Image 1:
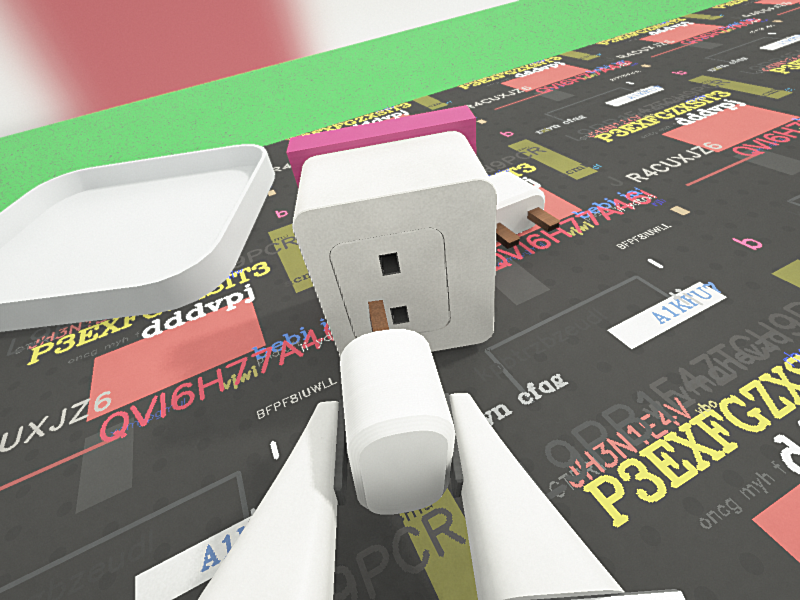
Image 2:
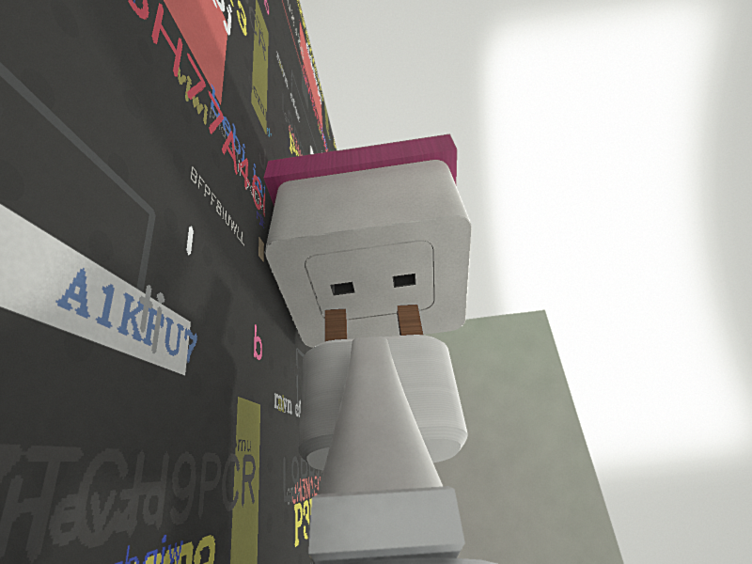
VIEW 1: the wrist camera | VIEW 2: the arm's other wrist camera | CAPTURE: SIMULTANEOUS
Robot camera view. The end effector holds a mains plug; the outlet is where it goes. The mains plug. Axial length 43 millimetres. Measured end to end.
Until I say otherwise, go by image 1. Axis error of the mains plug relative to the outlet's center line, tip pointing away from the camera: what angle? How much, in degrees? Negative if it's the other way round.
1
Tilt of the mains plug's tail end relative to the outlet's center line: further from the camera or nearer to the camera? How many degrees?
1° nearer
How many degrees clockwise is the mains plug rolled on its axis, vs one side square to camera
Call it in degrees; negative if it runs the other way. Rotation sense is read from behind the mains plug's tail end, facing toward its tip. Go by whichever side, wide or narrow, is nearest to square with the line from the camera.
4
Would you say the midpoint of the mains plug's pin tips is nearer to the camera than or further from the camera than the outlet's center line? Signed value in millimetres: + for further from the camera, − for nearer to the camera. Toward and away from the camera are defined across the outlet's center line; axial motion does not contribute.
1.3
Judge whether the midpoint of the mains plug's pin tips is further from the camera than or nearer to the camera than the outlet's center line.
further
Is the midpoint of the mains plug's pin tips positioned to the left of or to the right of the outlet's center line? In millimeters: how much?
6.7 mm left
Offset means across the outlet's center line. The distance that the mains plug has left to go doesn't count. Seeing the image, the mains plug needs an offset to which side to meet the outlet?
The right
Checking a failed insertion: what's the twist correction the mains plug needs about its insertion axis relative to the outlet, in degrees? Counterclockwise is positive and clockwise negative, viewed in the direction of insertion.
7°
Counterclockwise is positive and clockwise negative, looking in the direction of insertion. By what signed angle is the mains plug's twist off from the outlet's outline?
-7°
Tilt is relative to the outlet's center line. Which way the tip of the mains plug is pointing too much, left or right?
It points too much to the left.
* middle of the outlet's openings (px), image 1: (395, 291)
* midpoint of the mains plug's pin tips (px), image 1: (378, 335)
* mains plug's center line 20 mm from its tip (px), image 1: (388, 390)
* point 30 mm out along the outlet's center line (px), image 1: (405, 362)
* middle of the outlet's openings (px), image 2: (373, 284)
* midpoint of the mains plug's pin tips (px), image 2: (371, 309)
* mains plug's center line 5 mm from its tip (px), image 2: (372, 323)
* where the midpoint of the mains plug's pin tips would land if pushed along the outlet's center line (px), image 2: (368, 271)
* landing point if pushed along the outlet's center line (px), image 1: (374, 296)
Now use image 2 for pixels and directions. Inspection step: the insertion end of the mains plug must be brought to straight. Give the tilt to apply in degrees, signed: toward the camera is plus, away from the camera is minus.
-4°
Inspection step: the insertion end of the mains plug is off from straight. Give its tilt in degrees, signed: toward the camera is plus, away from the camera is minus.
4°
